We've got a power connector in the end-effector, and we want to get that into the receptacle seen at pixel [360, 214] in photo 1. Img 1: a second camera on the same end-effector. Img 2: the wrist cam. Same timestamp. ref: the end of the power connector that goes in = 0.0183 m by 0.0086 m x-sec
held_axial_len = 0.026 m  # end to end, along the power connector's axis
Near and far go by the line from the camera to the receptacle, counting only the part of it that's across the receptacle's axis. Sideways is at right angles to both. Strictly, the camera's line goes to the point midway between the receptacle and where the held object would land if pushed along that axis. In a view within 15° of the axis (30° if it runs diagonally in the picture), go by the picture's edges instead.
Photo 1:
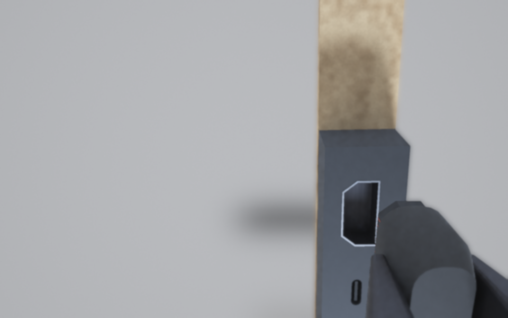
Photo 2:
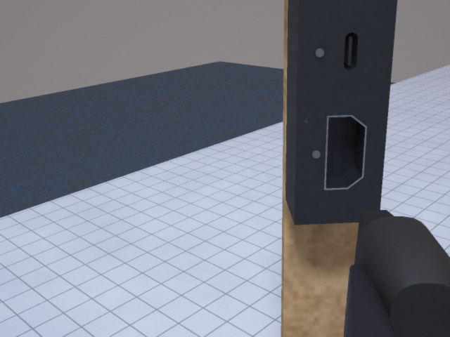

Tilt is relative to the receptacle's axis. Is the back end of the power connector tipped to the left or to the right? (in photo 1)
right
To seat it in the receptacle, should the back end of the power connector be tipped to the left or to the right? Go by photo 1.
left
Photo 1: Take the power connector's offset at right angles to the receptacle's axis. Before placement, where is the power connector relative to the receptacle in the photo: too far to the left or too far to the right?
It's too far to the right.
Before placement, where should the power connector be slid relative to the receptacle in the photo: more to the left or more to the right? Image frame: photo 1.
It should be slid more to the left.
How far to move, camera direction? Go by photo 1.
8.1 mm away from the camera.
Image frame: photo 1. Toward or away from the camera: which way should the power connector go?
Away from the camera
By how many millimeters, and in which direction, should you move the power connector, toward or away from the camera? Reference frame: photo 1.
8.1 mm away from the camera
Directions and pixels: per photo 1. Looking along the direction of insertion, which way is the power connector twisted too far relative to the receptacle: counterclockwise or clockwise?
clockwise
